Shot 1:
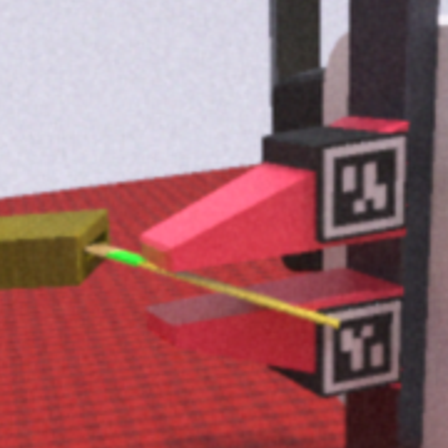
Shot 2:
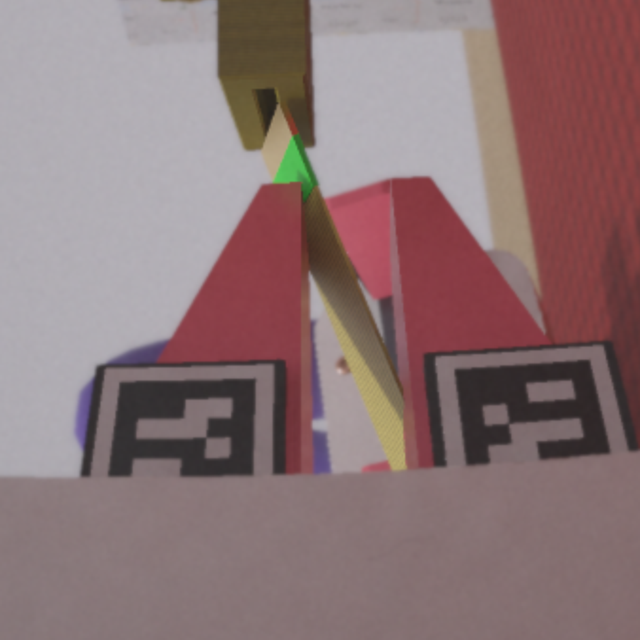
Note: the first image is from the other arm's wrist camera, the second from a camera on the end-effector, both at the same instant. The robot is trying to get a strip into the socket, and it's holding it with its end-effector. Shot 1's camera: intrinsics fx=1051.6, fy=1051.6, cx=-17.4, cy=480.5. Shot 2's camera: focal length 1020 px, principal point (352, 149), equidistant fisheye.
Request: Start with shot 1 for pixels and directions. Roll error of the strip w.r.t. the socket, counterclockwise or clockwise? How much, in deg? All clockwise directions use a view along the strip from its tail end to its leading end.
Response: clockwise, 12°

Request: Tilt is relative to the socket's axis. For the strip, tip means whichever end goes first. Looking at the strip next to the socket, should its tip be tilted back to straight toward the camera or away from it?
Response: Its tip should be tilted back away from the camera.

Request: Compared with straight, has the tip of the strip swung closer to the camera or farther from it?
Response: closer

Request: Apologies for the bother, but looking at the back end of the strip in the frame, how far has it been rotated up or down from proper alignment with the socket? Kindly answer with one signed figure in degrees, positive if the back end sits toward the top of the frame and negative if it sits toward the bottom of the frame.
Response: -20°

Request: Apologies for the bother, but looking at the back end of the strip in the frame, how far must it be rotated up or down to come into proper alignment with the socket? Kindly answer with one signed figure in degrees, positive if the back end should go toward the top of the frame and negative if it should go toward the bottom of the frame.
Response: +20°

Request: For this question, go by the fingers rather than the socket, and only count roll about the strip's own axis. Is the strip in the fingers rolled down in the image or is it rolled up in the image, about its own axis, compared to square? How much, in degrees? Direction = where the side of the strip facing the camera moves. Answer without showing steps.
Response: up, 13°

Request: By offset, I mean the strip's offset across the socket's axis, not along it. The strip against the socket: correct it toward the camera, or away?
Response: away

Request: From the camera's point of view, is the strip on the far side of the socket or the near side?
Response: The near side
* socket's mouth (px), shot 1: (95, 245)
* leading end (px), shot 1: (95, 247)
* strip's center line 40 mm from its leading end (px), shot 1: (304, 312)
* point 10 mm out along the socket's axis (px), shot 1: (147, 242)
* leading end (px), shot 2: (272, 128)
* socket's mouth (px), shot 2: (271, 117)
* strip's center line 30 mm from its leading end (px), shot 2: (372, 373)
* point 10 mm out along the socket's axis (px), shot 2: (273, 203)
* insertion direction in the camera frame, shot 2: [-0.05, -0.95, 0.30]
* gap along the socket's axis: 0.5 mm
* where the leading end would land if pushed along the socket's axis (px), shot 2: (272, 124)
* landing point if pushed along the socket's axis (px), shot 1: (92, 247)
